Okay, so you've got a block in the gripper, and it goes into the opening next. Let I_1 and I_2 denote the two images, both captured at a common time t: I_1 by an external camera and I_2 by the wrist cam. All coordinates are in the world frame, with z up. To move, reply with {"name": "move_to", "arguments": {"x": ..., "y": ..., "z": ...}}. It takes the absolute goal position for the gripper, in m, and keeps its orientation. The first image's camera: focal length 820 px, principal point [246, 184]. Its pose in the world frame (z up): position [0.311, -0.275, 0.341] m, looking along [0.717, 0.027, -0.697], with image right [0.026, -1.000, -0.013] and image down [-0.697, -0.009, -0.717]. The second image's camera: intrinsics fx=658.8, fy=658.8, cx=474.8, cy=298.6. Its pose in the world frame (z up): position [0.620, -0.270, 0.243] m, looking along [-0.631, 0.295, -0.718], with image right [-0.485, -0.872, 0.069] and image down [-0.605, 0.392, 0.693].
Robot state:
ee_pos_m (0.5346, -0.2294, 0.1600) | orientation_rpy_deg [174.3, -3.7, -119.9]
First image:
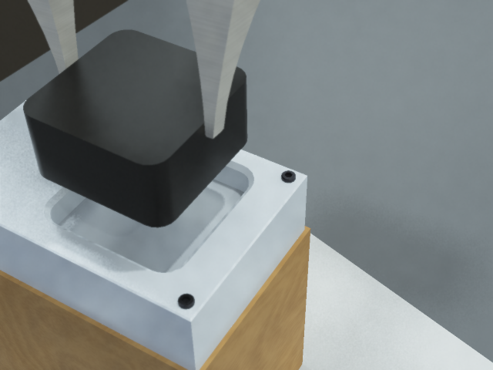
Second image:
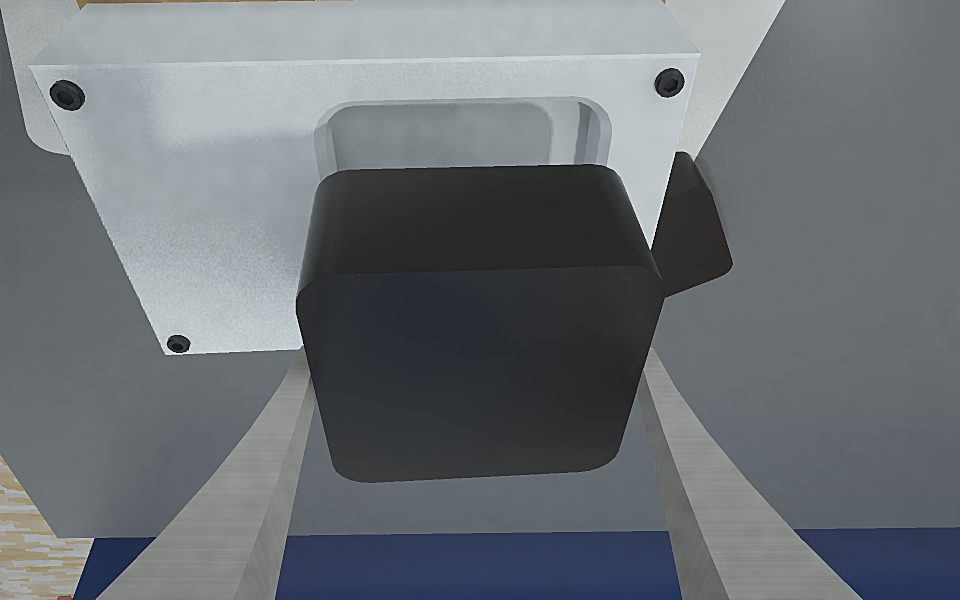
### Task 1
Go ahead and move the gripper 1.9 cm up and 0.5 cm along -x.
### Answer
{"name": "move_to", "arguments": {"x": 0.5296, "y": -0.2294, "z": 0.1790}}
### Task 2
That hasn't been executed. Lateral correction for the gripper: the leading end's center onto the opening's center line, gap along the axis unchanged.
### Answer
{"name": "move_to", "arguments": {"x": 0.5347, "y": -0.2295, "z": 0.1600}}
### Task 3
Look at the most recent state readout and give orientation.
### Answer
[174.3, -3.7, -119.9]
